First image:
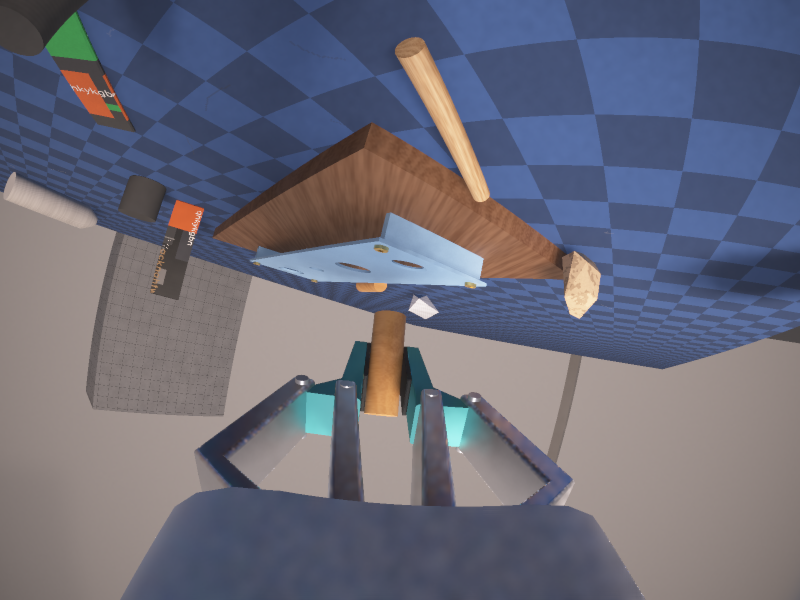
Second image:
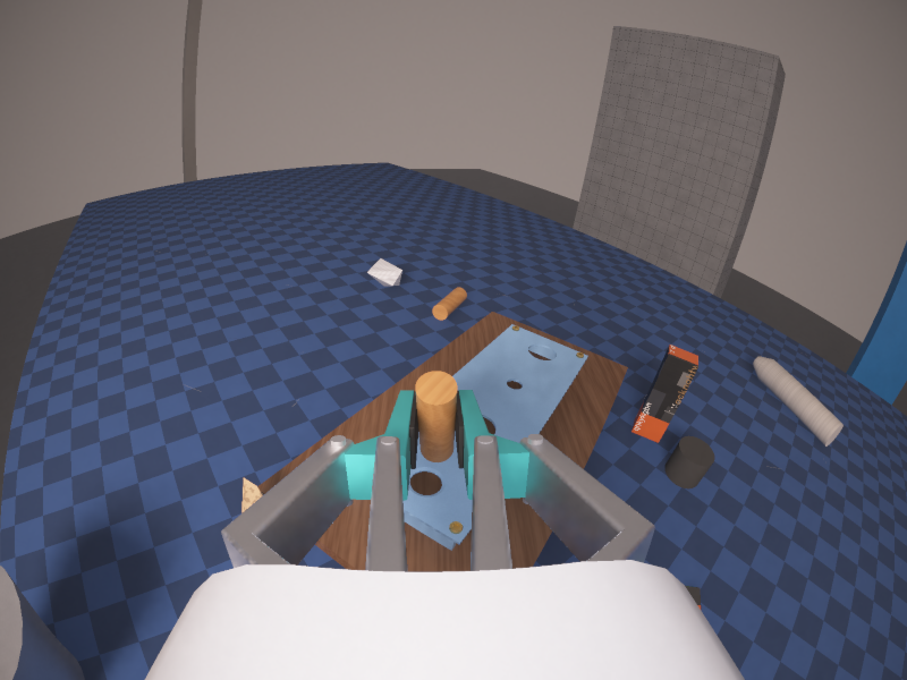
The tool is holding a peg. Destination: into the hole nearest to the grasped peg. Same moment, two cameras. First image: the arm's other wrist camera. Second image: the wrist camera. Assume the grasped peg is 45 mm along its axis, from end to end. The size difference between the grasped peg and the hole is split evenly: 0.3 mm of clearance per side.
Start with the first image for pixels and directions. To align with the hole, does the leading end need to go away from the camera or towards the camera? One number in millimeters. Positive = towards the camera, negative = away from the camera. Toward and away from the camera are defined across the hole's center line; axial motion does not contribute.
0.0
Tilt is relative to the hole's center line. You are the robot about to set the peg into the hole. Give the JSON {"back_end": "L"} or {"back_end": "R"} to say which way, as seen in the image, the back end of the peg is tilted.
{"back_end": "R"}
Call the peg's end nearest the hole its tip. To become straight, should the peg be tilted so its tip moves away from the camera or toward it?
It should be tilted so its tip moves toward the camera.
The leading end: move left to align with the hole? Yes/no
no
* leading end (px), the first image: [390, 315]
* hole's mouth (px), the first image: [407, 266]
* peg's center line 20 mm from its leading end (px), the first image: [386, 358]
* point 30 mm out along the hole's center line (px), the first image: [393, 328]
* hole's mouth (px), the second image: [426, 481]
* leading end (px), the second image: [436, 447]
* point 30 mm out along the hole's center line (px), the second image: [432, 438]
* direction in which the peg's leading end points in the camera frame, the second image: [-0.03, 0.67, 0.74]
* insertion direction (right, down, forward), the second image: [-0.13, 0.84, 0.53]
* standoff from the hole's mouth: 24.5 mm
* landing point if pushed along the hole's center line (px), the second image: [431, 481]
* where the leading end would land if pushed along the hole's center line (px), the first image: [401, 264]
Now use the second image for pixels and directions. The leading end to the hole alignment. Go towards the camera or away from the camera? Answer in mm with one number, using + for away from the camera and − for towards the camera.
-0.4
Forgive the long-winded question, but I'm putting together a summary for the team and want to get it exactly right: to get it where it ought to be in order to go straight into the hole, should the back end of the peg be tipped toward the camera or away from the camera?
Away
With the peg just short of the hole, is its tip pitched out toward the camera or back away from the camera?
Back away from the camera
